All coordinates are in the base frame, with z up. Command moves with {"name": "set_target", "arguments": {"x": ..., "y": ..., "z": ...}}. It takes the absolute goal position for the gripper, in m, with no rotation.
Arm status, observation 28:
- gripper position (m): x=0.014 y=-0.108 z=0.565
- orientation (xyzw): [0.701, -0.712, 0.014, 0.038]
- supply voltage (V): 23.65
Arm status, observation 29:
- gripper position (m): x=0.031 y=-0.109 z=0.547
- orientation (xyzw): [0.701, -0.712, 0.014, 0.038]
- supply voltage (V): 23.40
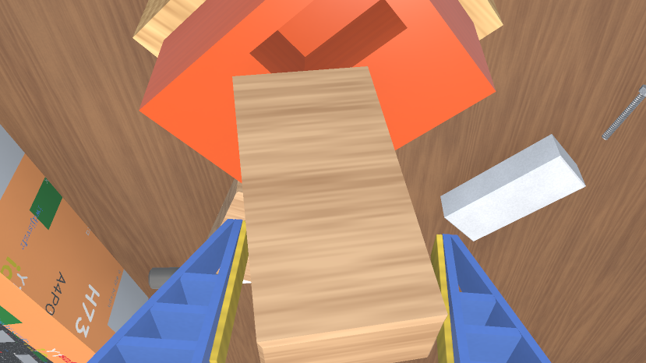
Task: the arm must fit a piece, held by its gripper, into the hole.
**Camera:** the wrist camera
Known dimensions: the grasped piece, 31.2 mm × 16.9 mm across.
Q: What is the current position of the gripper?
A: x=0.031 y=-0.109 z=0.547
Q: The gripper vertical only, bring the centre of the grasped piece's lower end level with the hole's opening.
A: {"name": "set_target", "arguments": {"x": 0.031, "y": -0.109, "z": 0.537}}
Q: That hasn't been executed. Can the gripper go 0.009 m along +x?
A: {"name": "set_target", "arguments": {"x": 0.040, "y": -0.109, "z": 0.547}}
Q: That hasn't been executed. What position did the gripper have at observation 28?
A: x=0.014 y=-0.108 z=0.565
